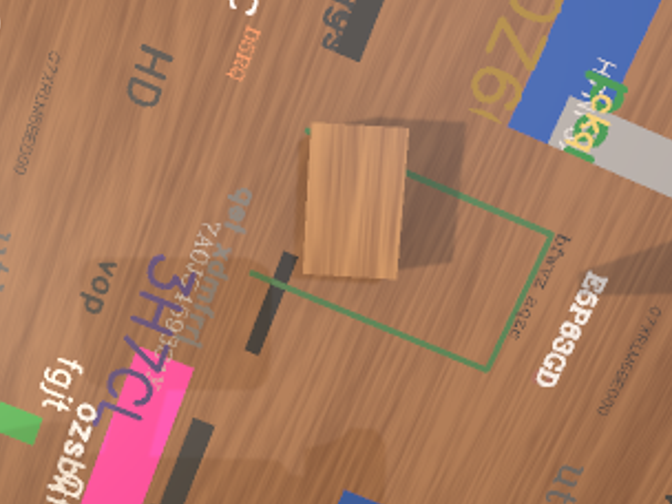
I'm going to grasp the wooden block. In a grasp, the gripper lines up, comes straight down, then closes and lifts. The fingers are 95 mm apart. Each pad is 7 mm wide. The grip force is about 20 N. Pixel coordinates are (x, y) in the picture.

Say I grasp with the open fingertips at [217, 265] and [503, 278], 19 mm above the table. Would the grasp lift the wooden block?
Yes
